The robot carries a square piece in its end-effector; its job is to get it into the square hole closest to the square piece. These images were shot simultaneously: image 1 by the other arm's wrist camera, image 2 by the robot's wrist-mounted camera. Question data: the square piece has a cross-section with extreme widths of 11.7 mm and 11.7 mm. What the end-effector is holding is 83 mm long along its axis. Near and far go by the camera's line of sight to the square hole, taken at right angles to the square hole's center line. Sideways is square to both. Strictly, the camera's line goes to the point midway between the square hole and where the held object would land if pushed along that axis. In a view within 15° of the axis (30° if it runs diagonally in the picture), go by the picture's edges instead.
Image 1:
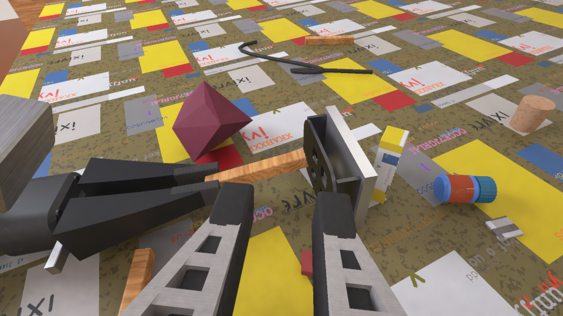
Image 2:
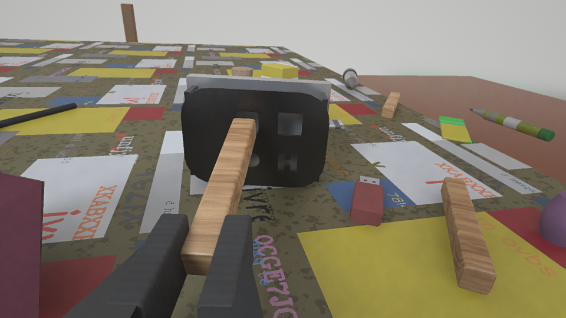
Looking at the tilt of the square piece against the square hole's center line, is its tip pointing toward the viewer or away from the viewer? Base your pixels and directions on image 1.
Toward
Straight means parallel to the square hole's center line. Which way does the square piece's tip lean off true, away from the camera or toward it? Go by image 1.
Toward
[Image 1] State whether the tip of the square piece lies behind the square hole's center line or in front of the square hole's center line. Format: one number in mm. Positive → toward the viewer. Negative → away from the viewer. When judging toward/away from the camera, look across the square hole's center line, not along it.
-0.7
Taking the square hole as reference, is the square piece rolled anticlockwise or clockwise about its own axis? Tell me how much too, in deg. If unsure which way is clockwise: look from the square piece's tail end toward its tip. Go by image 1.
Anticlockwise, 2 degrees
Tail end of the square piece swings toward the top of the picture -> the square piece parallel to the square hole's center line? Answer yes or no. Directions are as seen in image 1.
Yes
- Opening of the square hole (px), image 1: (314, 155)
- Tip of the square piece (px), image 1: (305, 157)
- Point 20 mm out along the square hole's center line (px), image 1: (290, 160)
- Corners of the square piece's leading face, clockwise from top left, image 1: (303, 148), (305, 157), (308, 166), (305, 157)
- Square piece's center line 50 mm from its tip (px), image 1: (246, 174)
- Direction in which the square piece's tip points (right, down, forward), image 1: [0.96, -0.27, -0.07]
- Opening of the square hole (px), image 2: (247, 122)
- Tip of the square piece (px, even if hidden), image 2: (244, 127)
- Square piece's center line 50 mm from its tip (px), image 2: (223, 193)
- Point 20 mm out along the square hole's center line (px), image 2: (242, 135)
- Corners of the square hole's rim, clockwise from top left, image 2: (236, 111), (258, 112), (258, 133), (236, 132)
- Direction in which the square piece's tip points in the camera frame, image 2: [0.07, -0.59, 0.81]
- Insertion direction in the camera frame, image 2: [0.02, -0.42, 0.91]
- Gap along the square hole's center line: 7.3 mm
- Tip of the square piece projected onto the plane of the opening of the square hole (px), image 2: (246, 123)
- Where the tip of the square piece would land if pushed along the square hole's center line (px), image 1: (314, 156)
